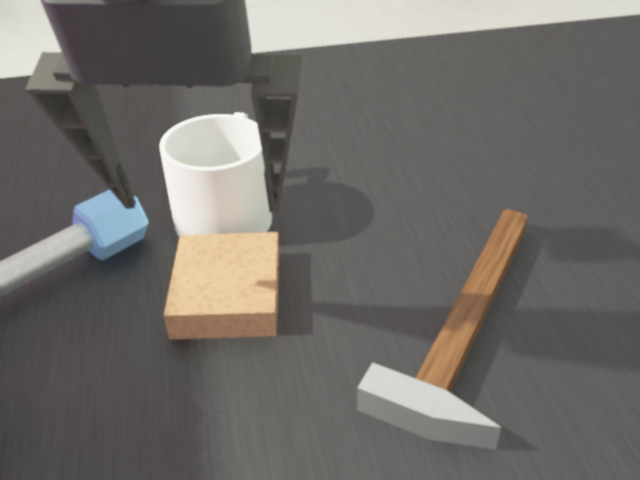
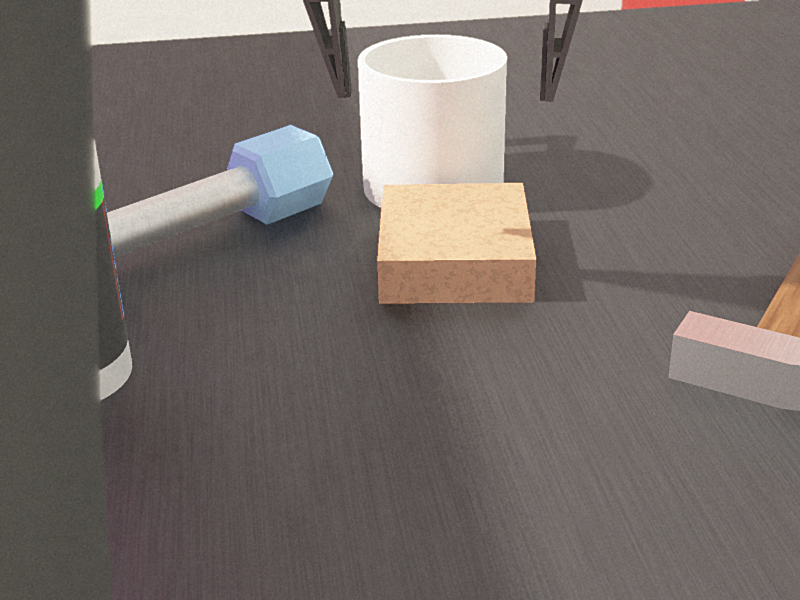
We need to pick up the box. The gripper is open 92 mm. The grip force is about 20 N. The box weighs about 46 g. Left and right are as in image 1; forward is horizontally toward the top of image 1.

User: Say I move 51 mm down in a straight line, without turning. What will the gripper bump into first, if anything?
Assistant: Nothing
